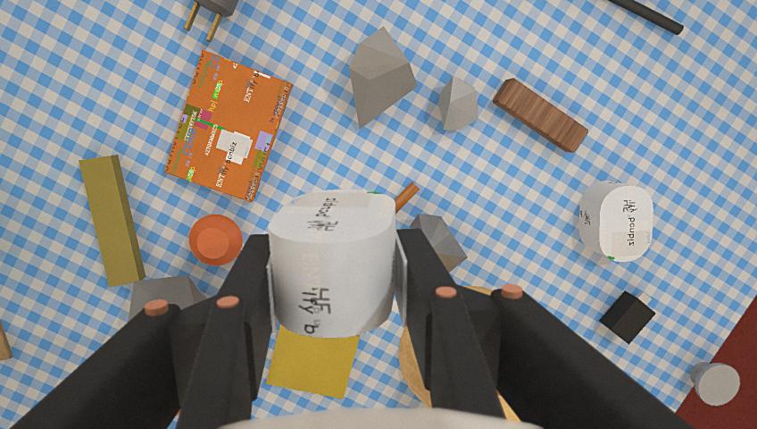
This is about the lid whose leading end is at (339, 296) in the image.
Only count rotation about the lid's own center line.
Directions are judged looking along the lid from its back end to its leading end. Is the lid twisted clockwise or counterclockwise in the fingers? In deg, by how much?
clockwise, 11.0 degrees

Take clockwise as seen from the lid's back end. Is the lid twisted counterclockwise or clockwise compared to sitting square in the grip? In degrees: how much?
clockwise, 11.0 degrees

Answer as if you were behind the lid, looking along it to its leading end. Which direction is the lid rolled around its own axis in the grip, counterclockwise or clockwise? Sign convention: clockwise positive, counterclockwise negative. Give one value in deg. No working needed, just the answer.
11.0

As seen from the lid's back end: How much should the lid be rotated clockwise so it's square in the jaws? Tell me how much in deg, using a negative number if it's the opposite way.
-11.0
